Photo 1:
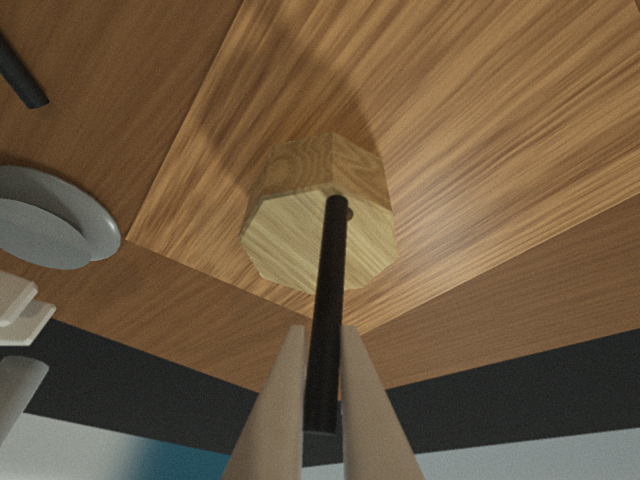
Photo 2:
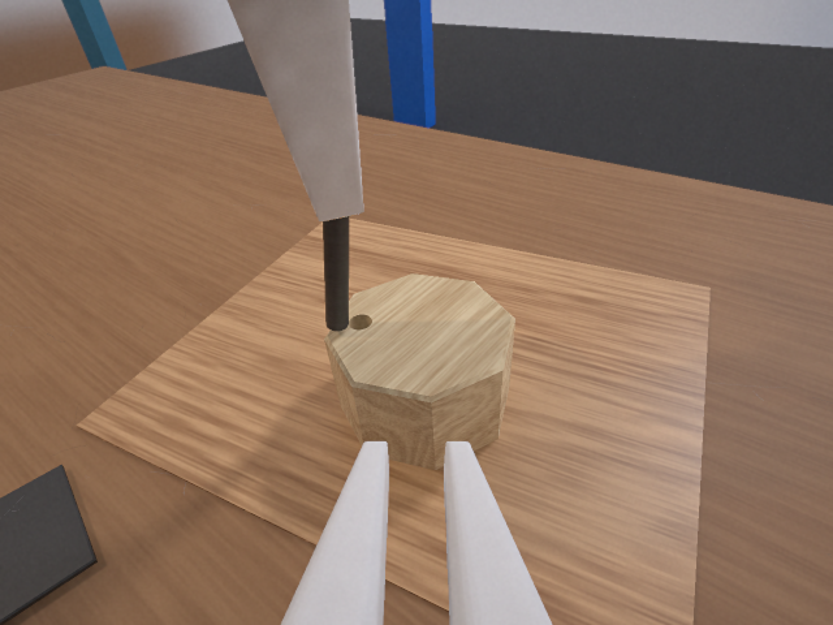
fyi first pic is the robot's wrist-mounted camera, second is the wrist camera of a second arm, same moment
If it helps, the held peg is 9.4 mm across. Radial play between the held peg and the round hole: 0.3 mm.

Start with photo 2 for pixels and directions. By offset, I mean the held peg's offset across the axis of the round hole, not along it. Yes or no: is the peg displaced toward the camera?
Yes

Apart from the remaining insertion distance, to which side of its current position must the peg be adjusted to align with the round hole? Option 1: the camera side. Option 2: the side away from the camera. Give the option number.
2

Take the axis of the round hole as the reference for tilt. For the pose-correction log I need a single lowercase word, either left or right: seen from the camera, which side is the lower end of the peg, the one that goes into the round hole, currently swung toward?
left

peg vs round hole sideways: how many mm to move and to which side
9.5 mm, right

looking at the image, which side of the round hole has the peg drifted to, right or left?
left

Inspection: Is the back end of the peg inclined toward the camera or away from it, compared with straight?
The back end is inclined 4° toward the camera.

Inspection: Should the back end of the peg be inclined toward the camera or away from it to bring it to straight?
The back end should be inclined 4° away from the camera.

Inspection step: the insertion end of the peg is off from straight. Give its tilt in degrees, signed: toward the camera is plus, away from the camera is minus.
-4°
